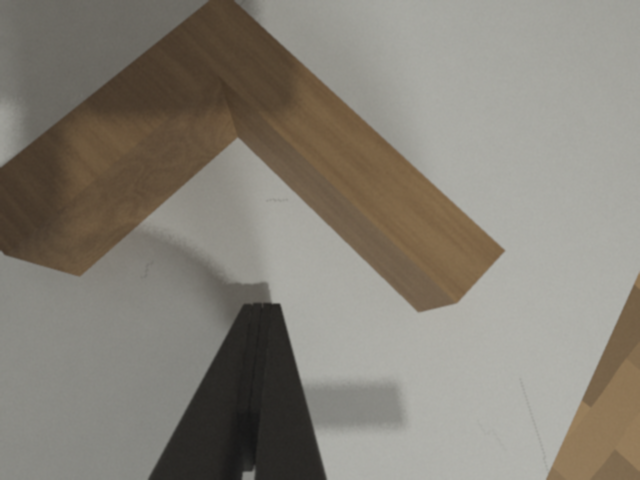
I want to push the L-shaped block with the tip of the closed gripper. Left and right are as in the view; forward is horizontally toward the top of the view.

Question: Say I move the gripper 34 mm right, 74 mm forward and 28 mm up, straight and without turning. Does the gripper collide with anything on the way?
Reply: Yes
